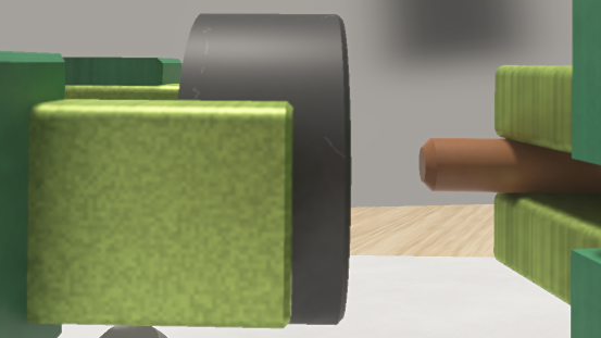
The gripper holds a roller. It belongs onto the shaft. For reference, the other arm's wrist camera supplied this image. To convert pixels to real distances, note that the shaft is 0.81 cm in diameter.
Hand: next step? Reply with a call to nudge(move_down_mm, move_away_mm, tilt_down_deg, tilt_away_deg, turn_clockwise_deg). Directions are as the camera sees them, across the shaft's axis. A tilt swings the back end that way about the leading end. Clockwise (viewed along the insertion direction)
nudge(0.0, 0.0, 0, 0, 0)

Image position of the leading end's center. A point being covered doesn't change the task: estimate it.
(340, 163)

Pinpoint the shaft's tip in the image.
(422, 164)

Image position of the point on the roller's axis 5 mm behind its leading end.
(307, 162)

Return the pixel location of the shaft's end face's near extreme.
(425, 164)

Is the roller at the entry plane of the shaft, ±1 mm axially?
No

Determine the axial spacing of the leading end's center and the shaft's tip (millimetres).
12.4 mm

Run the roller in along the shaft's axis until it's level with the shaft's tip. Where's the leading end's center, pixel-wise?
(422, 164)

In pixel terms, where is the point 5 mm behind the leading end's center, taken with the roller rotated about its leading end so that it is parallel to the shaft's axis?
(307, 162)
